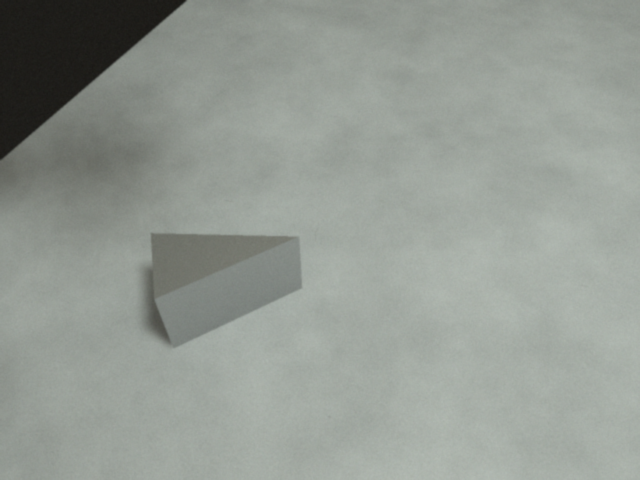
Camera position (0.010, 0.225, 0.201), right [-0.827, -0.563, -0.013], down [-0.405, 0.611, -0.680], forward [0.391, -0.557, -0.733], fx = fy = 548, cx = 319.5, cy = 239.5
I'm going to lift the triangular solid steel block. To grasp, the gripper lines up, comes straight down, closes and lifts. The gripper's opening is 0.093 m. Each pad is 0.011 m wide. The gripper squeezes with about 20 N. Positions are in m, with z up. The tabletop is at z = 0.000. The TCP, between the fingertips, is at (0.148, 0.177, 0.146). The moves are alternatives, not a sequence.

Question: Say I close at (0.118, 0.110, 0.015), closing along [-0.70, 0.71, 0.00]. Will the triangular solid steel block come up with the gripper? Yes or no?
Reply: Yes

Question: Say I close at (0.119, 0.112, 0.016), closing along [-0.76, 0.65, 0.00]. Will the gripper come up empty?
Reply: No.

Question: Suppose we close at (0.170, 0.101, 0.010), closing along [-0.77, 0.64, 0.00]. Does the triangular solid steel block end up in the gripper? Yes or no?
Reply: No

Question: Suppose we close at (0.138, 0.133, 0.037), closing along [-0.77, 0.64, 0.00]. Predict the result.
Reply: The fingers miss it, and close on air.

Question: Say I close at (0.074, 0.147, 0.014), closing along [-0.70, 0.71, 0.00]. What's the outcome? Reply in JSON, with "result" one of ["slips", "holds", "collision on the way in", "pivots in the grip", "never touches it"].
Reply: {"result": "collision on the way in"}

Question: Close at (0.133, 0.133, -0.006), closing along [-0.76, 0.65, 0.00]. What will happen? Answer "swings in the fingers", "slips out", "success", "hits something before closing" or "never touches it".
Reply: hits something before closing
